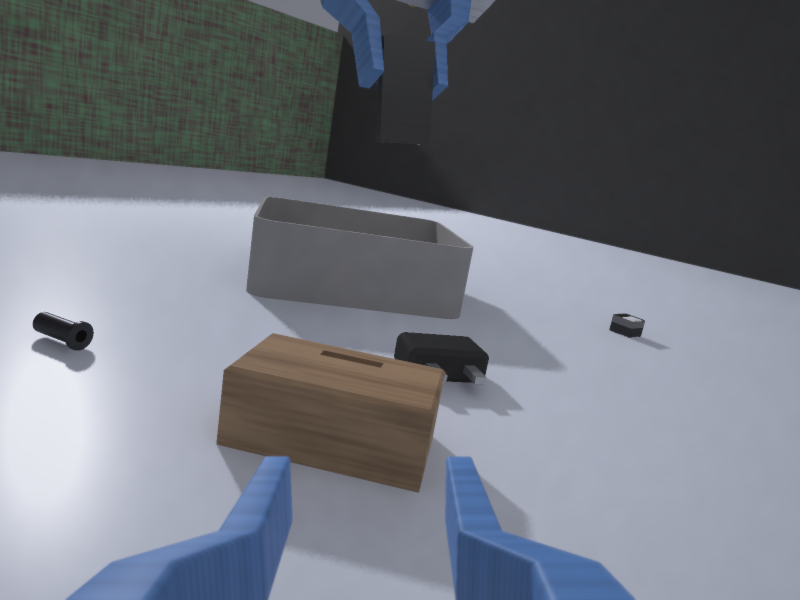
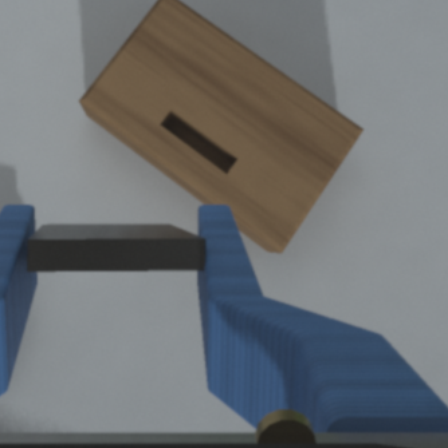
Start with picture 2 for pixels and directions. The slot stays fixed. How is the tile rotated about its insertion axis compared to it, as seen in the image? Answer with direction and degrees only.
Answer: counterclockwise 37 degrees
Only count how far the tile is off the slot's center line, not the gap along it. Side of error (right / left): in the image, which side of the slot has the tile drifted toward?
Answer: Left
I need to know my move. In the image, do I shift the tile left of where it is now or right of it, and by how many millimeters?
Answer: Right of it, 22.5 mm
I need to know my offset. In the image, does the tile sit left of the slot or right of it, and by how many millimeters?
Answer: Left of it, 22.5 mm
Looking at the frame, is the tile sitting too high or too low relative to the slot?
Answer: Too low
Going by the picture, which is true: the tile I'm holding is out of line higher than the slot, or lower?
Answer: lower
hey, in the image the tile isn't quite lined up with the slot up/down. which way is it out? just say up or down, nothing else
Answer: down
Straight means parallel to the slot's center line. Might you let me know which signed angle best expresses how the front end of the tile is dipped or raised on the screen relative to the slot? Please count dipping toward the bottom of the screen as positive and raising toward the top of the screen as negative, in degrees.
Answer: -4°
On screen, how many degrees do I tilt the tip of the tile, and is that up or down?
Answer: 4°, down
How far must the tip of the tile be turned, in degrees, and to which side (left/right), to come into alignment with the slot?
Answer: 6 degrees, right
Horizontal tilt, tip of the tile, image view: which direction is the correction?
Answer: Right
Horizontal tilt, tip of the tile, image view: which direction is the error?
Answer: Left
